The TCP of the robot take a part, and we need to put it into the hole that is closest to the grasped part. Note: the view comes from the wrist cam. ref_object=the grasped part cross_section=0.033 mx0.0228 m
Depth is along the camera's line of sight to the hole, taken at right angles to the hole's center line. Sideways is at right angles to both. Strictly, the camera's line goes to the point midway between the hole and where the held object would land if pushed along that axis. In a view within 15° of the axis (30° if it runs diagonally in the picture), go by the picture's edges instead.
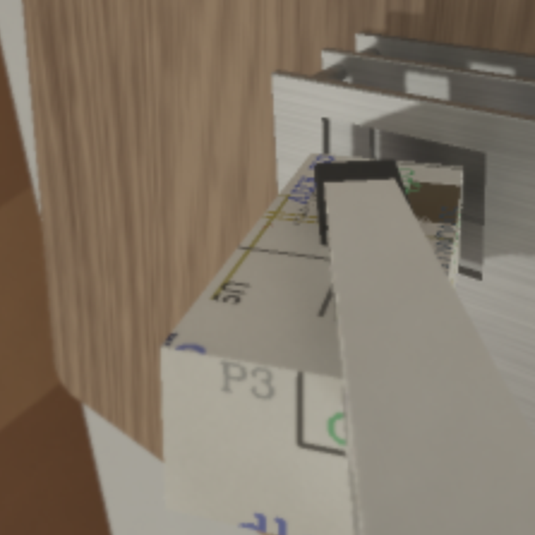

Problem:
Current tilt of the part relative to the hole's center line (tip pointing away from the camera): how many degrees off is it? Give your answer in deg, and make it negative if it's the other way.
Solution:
19
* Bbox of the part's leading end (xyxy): [310, 153, 463, 267]
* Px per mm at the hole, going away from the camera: 3.5
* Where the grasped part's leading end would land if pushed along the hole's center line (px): (399,196)
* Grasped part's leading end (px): (383,209)
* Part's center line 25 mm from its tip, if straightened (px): (320,263)

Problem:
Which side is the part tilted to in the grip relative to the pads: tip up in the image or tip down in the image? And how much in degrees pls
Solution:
7 degrees down
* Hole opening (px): (398,195)
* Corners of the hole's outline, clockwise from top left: (321,117), (486,152), (482,281), (326,230)
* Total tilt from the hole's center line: 22 degrees
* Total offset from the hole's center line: 0.2 mm
